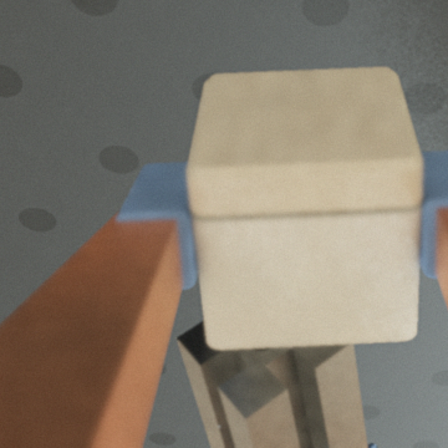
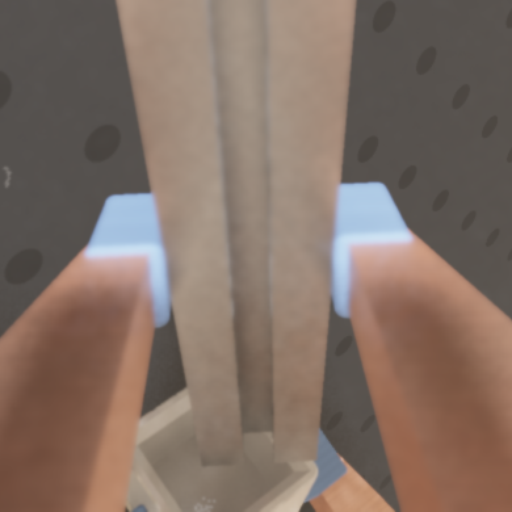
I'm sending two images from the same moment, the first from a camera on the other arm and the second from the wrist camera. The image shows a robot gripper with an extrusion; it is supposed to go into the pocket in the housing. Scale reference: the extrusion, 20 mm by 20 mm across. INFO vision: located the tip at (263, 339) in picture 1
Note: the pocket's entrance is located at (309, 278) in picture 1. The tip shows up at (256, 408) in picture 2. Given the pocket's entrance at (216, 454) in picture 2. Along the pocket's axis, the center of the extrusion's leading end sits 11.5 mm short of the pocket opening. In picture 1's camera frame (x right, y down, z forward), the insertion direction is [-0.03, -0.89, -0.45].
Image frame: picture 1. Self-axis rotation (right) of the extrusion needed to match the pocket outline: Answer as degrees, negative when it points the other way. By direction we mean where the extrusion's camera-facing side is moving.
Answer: -36
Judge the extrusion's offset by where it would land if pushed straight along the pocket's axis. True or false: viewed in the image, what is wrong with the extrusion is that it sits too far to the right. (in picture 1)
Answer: False
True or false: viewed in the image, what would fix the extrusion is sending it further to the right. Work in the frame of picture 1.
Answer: True
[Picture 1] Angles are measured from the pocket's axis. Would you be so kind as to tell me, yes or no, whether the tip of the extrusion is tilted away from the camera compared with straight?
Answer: No
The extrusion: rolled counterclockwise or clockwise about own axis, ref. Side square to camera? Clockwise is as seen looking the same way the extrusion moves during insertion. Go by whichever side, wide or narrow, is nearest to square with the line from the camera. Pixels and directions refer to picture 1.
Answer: Clockwise
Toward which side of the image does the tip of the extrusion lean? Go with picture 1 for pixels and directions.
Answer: Left
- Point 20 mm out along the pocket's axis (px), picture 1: (313, 376)
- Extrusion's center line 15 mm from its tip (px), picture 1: (276, 399)
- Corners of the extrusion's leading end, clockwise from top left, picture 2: (201, 361), (306, 356), (316, 460), (201, 466)
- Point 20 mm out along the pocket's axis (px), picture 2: (226, 413)
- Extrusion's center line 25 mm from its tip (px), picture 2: (253, 342)
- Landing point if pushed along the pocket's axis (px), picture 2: (249, 432)
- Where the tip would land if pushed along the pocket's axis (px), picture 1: (258, 281)
